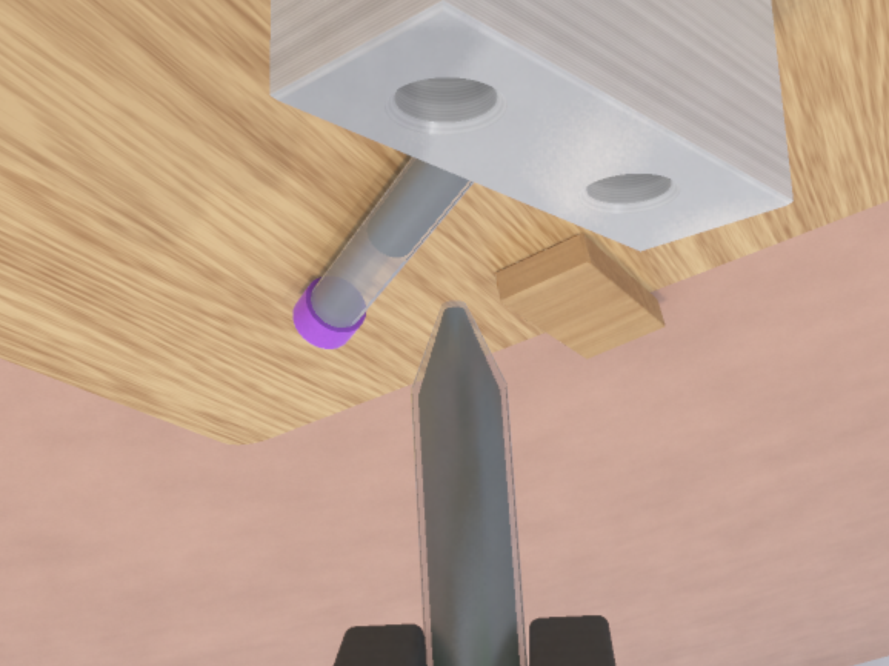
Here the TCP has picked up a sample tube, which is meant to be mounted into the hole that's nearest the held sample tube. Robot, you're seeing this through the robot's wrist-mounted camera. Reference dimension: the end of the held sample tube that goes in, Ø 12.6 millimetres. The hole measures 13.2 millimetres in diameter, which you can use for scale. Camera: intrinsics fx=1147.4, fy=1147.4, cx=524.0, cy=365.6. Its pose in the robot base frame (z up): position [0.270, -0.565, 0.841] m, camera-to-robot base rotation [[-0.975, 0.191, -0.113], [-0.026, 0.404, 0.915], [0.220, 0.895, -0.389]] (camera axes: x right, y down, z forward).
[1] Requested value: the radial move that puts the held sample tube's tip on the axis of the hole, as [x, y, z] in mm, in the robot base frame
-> [0.3, -9.8, 1.6]
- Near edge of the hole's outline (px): (445, 82)
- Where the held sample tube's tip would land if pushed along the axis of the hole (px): (448, 142)
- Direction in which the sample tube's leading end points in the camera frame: [-0.07, -0.97, 0.22]
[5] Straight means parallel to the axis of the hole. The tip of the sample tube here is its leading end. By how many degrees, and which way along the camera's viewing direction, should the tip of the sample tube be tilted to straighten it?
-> 2° away from the camera
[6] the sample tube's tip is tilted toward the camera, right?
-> yes
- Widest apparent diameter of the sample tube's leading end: 24 px
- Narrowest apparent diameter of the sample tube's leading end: 7 px
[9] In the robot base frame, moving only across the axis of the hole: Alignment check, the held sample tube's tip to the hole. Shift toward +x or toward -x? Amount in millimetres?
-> 0.3 mm +x
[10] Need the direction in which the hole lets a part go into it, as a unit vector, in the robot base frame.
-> [-0.17, -0.16, -0.97]
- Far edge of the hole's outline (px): (447, 130)
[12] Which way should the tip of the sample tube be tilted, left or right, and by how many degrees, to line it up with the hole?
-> Right, 2 degrees
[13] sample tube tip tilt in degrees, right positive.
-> -2
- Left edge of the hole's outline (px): (394, 108)
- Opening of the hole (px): (446, 107)
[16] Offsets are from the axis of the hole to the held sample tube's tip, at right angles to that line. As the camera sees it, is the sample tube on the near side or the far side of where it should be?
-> the far side
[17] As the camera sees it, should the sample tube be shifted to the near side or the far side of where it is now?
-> the near side
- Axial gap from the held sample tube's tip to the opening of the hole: 23.2 mm
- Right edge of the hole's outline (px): (497, 106)
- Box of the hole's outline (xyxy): [394, 82, 497, 130]
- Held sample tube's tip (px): (453, 304)
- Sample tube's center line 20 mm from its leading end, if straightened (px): (458, 453)
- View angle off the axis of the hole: 63°
